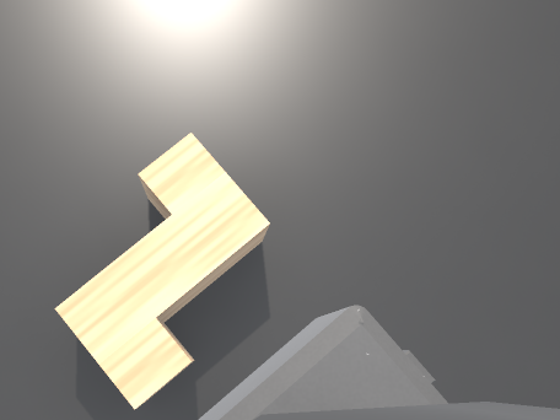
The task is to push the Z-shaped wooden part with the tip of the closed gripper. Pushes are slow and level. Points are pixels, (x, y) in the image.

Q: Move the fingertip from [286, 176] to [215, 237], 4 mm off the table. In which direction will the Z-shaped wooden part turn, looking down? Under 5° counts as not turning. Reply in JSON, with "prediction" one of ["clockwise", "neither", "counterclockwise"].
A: {"prediction": "neither"}
